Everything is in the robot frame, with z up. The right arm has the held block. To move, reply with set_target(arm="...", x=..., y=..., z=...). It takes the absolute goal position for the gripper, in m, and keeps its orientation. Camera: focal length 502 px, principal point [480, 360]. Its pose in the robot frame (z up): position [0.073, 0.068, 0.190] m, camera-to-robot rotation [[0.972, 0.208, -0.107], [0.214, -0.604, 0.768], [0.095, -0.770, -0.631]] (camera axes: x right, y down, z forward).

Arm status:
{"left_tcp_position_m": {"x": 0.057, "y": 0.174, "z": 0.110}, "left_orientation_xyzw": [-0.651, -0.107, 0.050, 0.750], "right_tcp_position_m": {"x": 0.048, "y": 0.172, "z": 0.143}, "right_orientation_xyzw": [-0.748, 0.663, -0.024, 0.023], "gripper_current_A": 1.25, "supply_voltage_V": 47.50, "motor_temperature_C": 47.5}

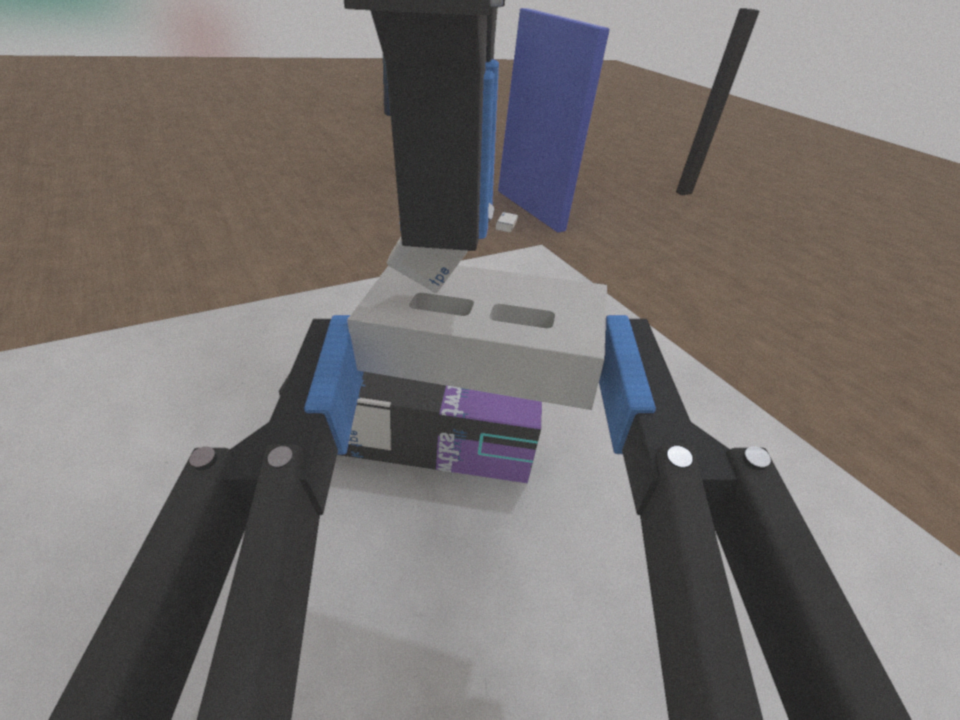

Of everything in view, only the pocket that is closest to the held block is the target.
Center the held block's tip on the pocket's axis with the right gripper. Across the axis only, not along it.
set_target(arm="right", x=0.055, y=0.172, z=0.143)
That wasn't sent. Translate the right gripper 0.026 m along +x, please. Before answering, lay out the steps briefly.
Now at {"x": 0.048, "y": 0.172, "z": 0.143}
Move by {"x": 0.026, "y": 0.000, "z": 0.000}
x: 0.048 + 0.026 = 0.074
y: 0.172 + 0.000 = 0.172
z: 0.143 + 0.000 = 0.143
=> set_target(arm="right", x=0.074, y=0.172, z=0.143)
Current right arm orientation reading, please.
[-0.748, 0.663, -0.024, 0.023]
